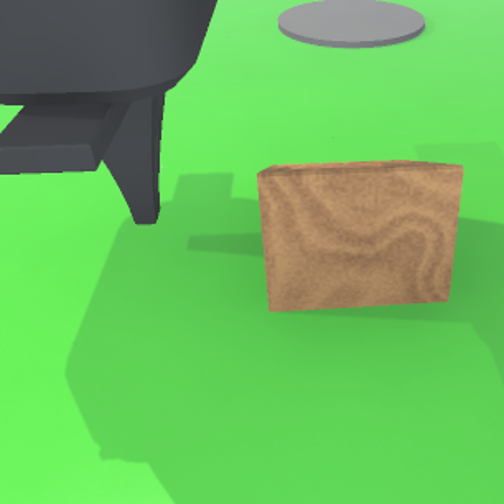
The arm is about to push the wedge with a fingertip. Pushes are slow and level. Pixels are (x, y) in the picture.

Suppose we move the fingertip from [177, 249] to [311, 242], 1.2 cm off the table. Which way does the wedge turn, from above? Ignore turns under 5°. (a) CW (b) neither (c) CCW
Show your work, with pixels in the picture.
In the picture, it goes mostly right.
The center of mass is at [351, 208]. Projected to the push's height, it's at [351, 215].
The push's line passes below the center of mass.
Pushing right, below the center of mass, turns it counterclockwise.
Answer: c
